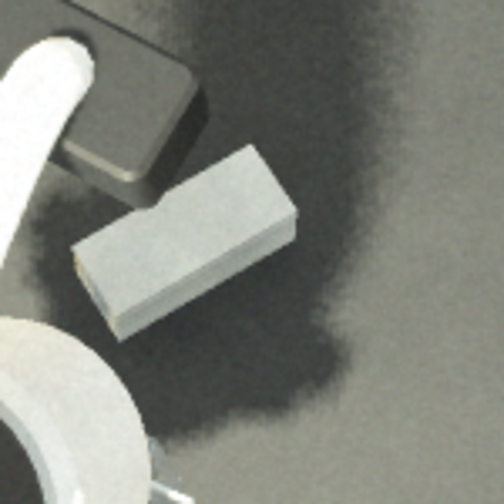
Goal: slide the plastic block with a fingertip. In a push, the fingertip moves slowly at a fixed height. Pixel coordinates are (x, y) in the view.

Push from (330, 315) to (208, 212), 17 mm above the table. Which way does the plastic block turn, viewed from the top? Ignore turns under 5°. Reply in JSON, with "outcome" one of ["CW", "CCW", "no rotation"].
{"outcome": "CCW"}
